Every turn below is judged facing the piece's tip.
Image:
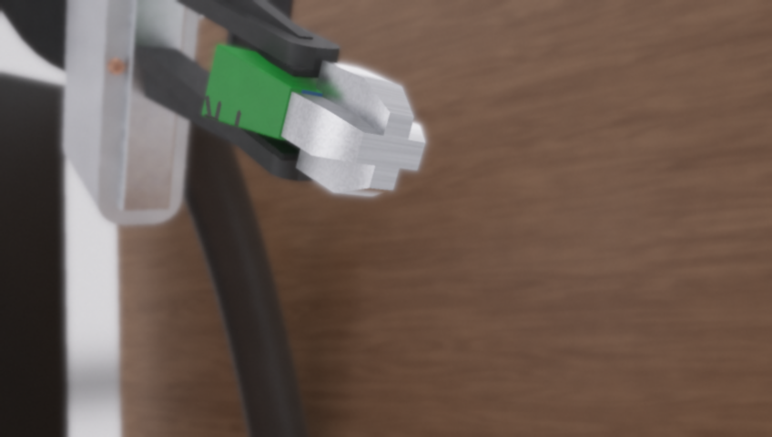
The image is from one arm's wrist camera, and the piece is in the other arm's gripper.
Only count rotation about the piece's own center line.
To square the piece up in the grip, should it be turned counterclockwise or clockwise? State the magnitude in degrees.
7° counterclockwise
